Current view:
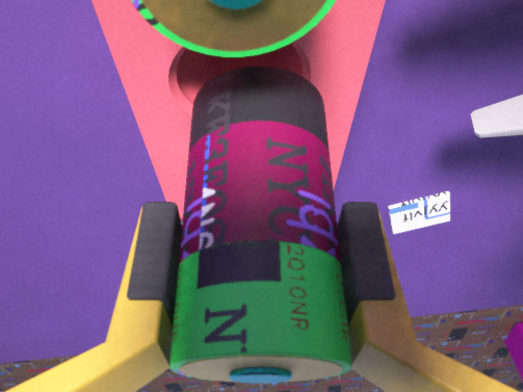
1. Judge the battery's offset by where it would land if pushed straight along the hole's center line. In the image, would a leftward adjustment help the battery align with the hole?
Yes
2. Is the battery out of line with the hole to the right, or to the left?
right
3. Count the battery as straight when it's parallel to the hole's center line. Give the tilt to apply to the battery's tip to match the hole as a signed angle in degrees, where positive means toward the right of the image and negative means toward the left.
-3.8°
